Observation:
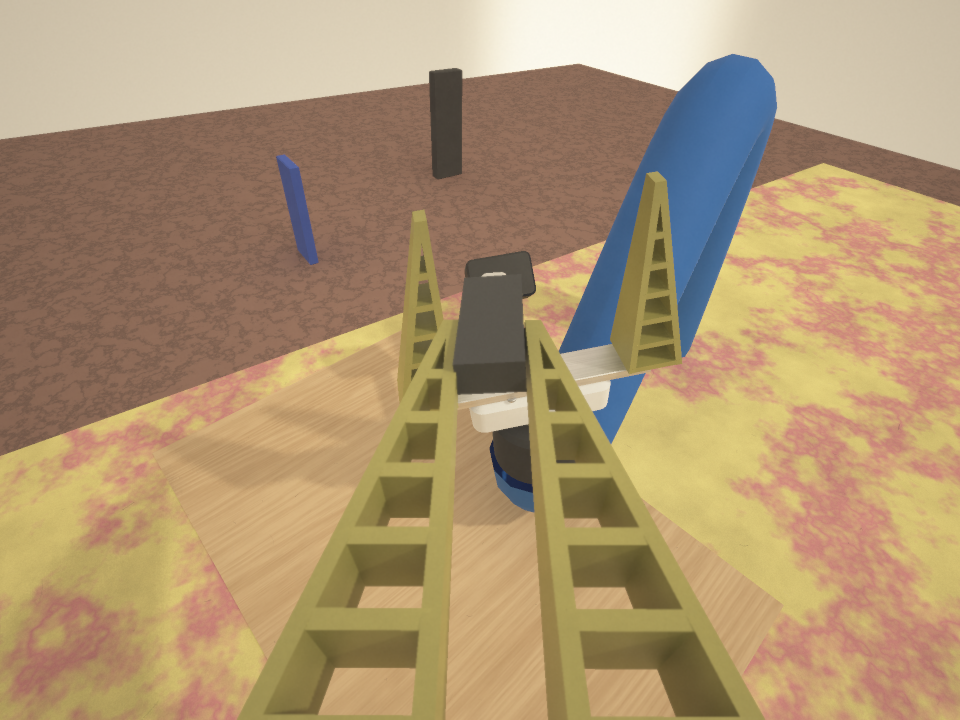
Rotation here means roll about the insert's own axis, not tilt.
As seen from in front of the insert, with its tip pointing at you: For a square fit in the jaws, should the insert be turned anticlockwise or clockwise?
anticlockwise
